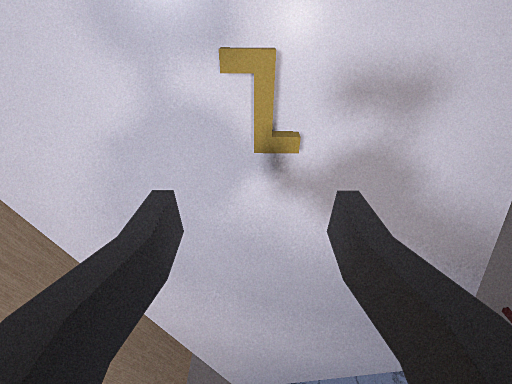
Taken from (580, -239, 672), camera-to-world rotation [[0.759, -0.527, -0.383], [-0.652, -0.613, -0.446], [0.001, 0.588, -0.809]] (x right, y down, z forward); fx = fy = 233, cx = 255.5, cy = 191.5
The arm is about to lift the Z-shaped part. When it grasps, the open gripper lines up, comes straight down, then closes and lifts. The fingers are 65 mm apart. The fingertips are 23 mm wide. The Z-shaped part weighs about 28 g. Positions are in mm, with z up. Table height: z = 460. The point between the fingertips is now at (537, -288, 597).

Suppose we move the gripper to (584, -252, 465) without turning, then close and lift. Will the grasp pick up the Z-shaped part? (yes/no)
no

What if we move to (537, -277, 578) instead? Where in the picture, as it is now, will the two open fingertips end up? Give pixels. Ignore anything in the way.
(171, 172) and (309, 173)

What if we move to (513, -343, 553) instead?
(234, 232) and (324, 232)

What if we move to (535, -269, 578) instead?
(153, 163) and (295, 164)

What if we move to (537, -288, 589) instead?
(183, 200) and (326, 200)
